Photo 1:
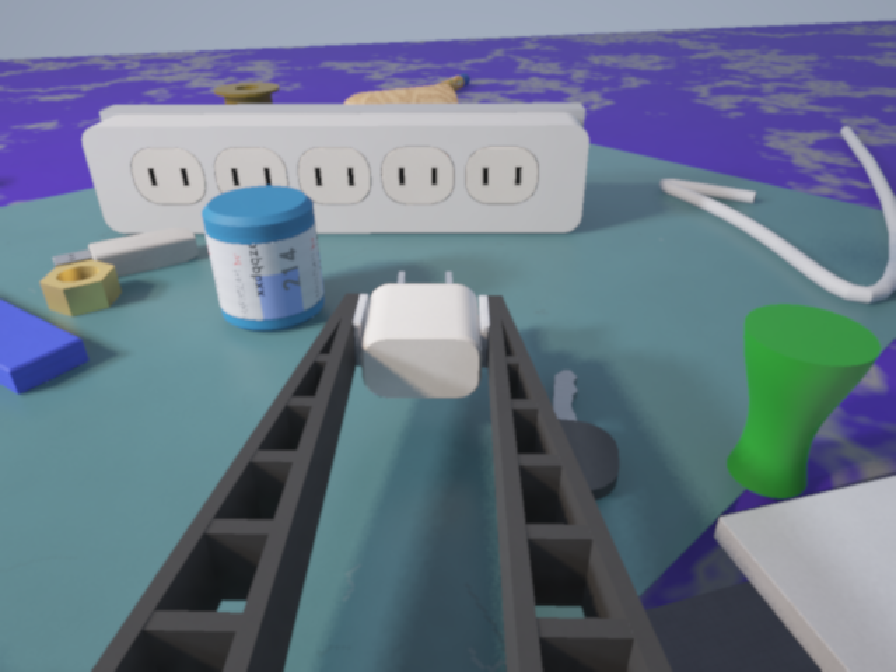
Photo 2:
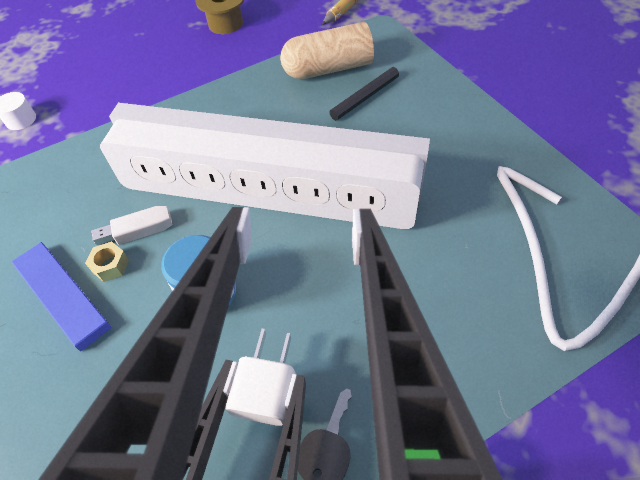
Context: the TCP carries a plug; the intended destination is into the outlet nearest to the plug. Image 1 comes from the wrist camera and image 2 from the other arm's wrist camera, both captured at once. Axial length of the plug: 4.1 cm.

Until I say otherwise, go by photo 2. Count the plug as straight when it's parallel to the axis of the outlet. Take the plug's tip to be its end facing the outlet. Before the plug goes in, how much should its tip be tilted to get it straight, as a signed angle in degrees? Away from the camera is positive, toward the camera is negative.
+2°
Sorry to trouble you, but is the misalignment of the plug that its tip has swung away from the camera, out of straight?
No
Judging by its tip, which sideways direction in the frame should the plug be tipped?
Right
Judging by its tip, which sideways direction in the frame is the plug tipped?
Left
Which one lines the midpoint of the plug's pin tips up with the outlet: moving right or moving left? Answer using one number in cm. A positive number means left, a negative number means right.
0.72
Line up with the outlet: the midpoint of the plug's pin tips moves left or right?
left
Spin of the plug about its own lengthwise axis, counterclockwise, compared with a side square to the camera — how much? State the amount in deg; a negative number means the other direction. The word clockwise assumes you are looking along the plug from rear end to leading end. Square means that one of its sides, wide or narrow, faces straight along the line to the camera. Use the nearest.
13
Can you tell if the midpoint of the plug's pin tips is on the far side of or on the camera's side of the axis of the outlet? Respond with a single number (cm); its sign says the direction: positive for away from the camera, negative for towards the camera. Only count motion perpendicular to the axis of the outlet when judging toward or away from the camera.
0.00
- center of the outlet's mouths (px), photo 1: (418, 176)
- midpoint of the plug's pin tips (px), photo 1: (425, 281)
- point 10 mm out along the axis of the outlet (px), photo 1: (416, 184)
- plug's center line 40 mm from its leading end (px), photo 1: (421, 366)
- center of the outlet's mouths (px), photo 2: (305, 191)
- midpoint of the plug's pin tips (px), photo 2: (276, 332)
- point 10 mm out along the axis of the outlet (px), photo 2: (301, 204)
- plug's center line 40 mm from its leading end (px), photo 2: (255, 415)
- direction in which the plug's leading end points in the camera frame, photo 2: [0.20, -0.83, 0.52]
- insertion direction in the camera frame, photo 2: [0.22, -0.81, 0.55]
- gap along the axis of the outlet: 8.92 cm
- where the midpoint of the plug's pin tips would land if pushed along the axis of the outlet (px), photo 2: (317, 194)
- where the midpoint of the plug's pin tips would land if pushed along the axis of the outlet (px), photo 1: (435, 181)
